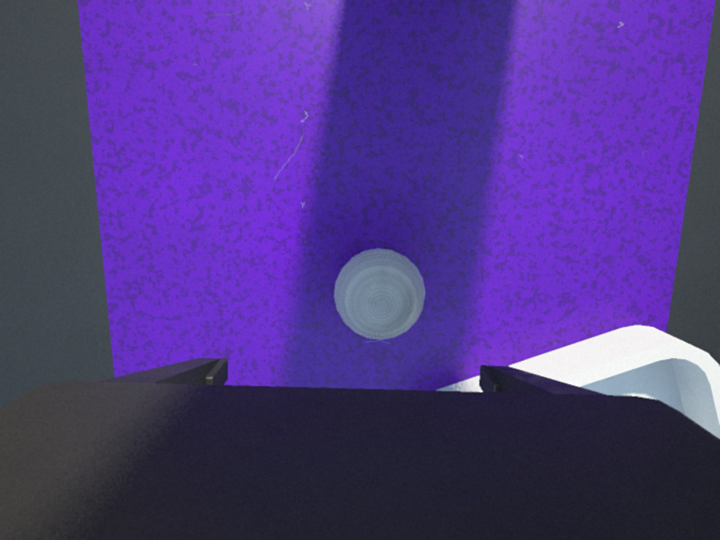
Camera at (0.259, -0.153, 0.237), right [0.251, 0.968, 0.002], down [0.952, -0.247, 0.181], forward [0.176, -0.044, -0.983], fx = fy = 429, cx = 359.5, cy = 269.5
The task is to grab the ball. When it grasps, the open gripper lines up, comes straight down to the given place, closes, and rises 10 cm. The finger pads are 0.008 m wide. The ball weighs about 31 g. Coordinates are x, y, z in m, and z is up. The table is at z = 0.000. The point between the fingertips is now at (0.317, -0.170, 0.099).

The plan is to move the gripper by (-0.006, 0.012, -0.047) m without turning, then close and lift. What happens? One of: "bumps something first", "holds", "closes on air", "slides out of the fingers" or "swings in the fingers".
closes on air

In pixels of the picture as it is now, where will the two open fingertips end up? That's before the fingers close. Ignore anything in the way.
(281, 306) and (474, 311)

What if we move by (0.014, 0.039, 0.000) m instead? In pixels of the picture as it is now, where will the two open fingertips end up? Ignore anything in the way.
(350, 377) and (599, 384)

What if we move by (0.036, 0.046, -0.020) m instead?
(382, 402) and (597, 407)
